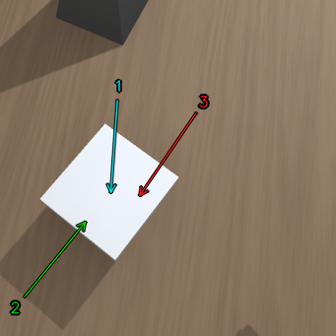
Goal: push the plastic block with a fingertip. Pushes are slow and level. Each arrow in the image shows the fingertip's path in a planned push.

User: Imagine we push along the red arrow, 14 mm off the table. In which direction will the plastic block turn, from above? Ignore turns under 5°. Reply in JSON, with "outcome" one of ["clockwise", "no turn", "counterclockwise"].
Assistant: {"outcome": "clockwise"}
